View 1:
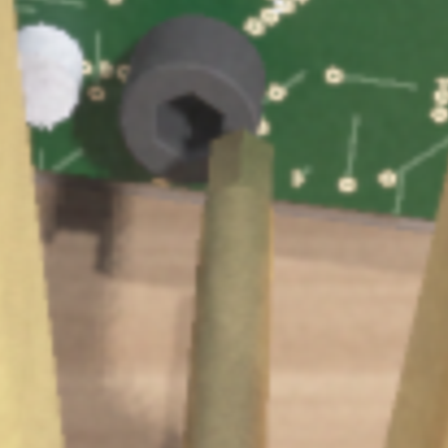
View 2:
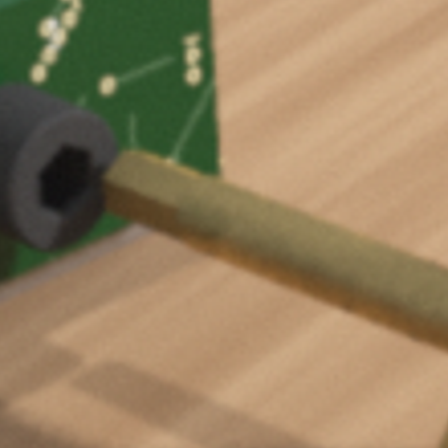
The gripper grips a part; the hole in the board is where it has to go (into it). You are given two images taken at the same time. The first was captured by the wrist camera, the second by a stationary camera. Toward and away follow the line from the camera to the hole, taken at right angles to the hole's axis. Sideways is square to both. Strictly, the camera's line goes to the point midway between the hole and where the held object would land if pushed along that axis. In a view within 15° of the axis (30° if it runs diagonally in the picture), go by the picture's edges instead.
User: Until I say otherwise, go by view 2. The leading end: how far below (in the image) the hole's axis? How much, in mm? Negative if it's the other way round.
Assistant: -2.2
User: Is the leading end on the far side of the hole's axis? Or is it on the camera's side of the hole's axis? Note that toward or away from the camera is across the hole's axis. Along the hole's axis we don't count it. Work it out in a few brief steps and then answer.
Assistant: View 2: leading end at (124, 181), hole at (66, 182)
View 1: leading end at (241, 156), hole at (188, 127)
Let g be the gap along the axis, d the offset away from view 2's camera, and s the offset downward in view 2
s ≈ -2.2 mm
In view 2 it looks 4.8 mm out along the axis: 0.72 g + 0.7 d = 4.8
In view 1 it looks 5.4 mm across the axis (right is positive): 0.85 d - 0.52 s = 5.4
Solving: g = 1.8 mm, d = 5.0 mm
So: far side
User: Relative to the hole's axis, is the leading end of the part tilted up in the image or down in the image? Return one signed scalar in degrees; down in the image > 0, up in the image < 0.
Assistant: +2
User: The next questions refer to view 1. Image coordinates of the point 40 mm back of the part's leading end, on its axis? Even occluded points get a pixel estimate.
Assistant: (225, 429)
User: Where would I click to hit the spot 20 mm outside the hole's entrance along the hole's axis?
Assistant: (165, 249)
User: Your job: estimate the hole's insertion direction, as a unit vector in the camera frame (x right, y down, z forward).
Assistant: [0.03, -0.71, 0.70]
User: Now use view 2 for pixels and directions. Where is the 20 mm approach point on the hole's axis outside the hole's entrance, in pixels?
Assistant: (218, 250)
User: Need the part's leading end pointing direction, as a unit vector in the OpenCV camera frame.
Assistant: [-0.69, -0.17, 0.71]
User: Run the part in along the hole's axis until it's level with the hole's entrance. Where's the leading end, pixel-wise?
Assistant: (111, 175)
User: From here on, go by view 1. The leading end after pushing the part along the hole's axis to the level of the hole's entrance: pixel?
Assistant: (243, 146)
